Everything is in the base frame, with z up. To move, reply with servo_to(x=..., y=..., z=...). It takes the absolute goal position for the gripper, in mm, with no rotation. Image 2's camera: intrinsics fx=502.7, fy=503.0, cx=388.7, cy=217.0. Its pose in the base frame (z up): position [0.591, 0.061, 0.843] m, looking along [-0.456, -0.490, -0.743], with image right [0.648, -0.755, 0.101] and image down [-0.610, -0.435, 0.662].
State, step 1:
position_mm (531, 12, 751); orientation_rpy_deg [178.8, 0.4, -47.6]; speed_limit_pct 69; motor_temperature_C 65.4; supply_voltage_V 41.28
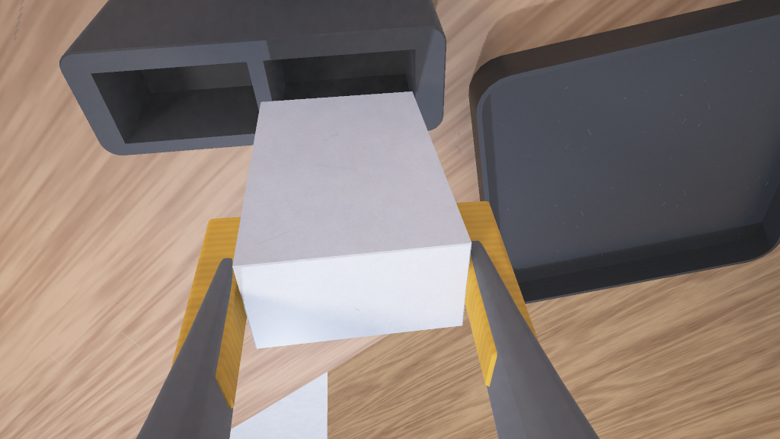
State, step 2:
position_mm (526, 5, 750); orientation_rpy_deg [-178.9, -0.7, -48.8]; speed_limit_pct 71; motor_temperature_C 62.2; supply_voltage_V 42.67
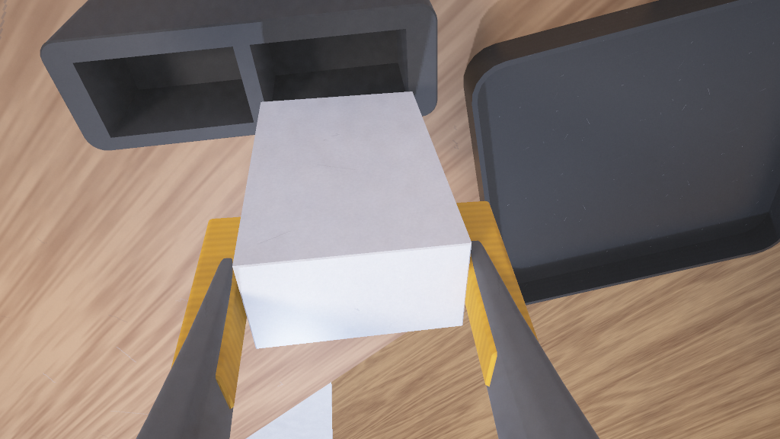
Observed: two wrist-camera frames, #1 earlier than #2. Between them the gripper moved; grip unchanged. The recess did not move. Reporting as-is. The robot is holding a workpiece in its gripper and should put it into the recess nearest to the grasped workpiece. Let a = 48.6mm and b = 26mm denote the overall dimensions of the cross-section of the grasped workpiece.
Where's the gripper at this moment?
(526, 5, 750)
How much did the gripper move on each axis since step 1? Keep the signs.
(-5, -7, -1)
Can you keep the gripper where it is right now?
servo_to(x=526, y=5, z=750)
